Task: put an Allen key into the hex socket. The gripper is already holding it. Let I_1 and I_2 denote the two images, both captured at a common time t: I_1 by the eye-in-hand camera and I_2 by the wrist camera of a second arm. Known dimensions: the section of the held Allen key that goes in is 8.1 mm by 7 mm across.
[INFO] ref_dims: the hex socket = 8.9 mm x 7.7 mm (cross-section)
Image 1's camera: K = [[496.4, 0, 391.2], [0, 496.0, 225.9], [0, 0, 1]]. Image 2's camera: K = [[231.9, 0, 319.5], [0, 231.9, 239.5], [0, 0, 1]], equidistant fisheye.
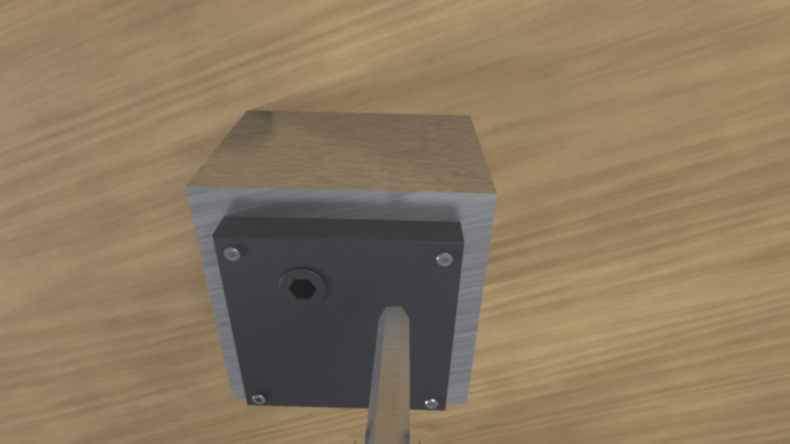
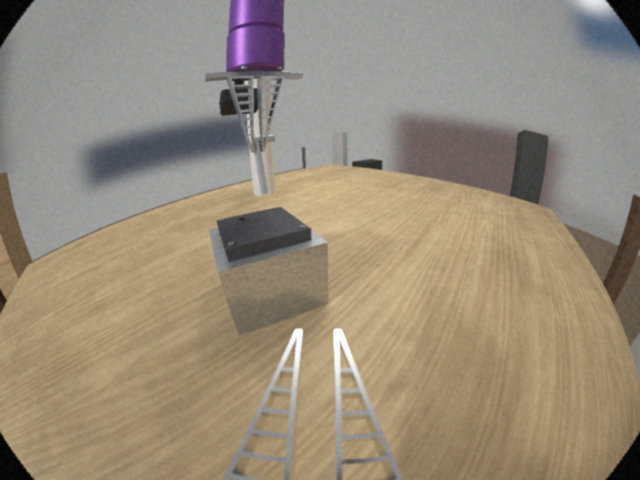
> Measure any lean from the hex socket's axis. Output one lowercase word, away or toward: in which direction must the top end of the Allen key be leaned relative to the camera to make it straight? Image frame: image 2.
toward
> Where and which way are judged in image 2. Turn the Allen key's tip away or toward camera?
away
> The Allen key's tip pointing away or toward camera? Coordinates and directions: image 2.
toward
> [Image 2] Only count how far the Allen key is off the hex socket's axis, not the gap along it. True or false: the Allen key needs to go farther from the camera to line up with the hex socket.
False
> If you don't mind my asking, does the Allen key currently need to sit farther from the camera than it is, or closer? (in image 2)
closer
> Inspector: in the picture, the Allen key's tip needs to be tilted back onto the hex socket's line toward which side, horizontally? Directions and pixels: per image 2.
Left
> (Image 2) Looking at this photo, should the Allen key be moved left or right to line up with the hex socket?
It should be moved left.
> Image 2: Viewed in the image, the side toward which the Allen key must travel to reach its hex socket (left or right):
Left
